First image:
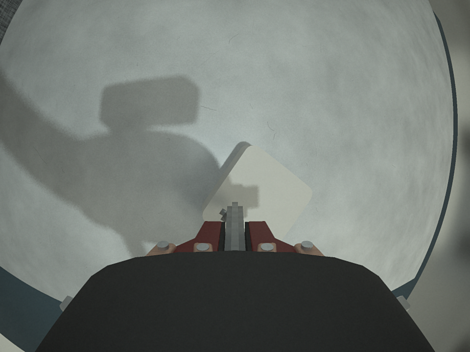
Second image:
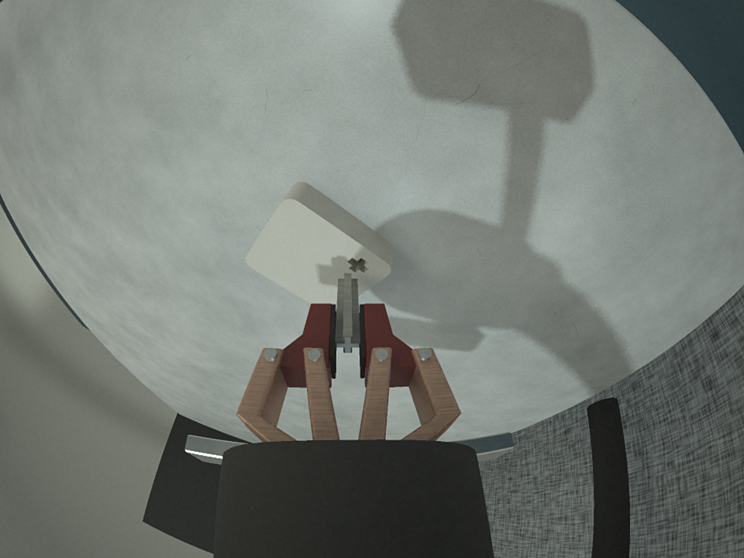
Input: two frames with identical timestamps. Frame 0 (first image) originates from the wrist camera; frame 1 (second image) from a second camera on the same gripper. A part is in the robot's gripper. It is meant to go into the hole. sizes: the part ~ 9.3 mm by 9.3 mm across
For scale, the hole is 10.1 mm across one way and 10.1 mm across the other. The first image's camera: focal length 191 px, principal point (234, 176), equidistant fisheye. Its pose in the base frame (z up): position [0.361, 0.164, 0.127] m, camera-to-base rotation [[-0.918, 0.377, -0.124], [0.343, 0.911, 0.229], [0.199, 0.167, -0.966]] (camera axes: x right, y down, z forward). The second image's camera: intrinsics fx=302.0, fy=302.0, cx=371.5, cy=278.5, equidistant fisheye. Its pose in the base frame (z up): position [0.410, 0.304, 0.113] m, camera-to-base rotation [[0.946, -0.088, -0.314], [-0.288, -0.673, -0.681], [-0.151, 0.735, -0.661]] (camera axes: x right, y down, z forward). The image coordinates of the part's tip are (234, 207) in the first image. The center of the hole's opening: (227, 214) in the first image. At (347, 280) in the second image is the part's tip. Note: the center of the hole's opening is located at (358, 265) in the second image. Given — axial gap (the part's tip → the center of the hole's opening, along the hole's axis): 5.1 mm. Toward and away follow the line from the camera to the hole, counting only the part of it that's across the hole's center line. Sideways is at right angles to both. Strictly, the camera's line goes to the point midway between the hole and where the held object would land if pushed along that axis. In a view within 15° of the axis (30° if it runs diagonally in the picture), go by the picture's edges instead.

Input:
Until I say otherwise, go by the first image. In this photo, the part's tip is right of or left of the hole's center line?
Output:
right

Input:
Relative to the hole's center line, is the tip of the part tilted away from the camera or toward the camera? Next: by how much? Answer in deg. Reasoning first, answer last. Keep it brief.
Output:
Tip at (234, 207)
30 mm back along its center line: (234, 242)
If it were straight, that would be at (247, 228)
The difference has a component of 7.5 px away from the camera
At about 1.81 px/mm, that's 7.5 / 1.81 = 4.1 mm
Its tail end leans asin(4.1 / 30) = 8° that way, so its tip points toward the camera
Answer: 8° toward

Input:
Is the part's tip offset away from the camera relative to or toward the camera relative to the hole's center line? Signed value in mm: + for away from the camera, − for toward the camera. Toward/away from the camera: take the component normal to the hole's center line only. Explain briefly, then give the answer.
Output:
The first image: tip at (234, 207), hole at (227, 214)
The second image: tip at (347, 280), hole at (358, 265)
Let g be the gap along the axis, d the offset away from the first image's camera, and s the offset to the right in the first image
s ≈ 6.3 mm
In the first image it looks -2.0 mm out along the axis: 0.39 g + 0.92 d - 0.06 s = -2.0
In the second image it looks 8.3 mm out along the axis: 0.73 g - 0.57 d + 0.38 s = 8.3
Solving: g = 5.0 mm, d = -3.9 mm
Answer: -3.9

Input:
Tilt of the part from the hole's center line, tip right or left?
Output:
right
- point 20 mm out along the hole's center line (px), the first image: (233, 227)
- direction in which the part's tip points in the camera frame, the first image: [0.00, -0.41, 0.91]
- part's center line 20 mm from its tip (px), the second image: (347, 307)
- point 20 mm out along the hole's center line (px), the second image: (349, 298)
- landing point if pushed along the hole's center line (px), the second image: (349, 273)
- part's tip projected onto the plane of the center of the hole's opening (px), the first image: (233, 205)

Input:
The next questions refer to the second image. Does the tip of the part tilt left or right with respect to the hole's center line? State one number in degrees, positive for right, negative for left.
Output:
-9
